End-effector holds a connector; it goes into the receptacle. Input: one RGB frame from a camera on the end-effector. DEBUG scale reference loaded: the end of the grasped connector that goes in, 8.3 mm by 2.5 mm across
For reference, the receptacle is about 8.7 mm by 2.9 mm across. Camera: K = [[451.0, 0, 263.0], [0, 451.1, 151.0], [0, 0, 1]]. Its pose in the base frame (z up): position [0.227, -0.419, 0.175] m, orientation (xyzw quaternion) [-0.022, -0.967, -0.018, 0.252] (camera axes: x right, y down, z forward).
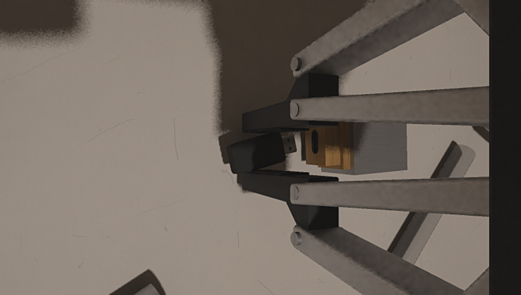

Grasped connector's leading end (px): (294, 142)
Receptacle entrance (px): (314, 141)
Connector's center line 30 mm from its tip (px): (232, 159)
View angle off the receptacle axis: 54°
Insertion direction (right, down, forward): [0.87, -0.05, 0.49]
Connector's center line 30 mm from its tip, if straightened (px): (230, 145)
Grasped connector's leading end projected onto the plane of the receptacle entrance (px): (315, 141)
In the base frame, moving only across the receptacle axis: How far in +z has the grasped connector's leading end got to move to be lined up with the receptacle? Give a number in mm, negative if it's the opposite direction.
-1
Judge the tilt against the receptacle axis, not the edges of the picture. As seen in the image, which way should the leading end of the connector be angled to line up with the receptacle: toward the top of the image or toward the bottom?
bottom
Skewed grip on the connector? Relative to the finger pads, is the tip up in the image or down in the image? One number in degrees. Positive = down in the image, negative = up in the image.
-14
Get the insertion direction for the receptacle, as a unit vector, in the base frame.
[-1.00, 0.00, 0.00]
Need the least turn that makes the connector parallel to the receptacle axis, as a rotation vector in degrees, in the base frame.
[0, 0, -11]
